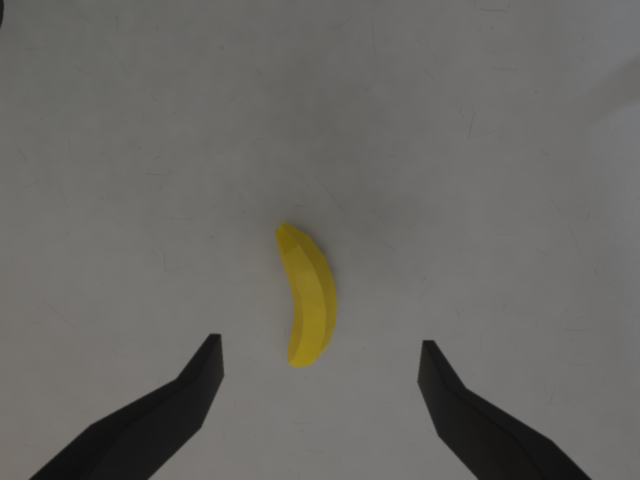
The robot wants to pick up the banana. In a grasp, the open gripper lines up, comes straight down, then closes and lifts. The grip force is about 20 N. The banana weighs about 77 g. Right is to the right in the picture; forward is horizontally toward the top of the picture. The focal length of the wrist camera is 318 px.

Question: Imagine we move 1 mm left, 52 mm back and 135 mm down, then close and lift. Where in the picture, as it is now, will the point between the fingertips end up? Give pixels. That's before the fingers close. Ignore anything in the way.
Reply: [322, 308]

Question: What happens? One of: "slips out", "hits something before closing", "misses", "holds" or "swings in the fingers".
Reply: holds

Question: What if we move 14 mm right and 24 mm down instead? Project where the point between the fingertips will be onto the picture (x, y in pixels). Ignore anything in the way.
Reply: [352, 325]

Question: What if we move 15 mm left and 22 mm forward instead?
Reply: [281, 308]

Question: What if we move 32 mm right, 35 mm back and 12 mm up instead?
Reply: [401, 455]

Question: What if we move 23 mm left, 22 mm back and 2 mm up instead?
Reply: [263, 407]

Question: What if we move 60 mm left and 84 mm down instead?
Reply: [231, 274]

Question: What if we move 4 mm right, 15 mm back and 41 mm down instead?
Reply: [330, 333]

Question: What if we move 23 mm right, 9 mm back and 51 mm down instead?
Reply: [363, 314]
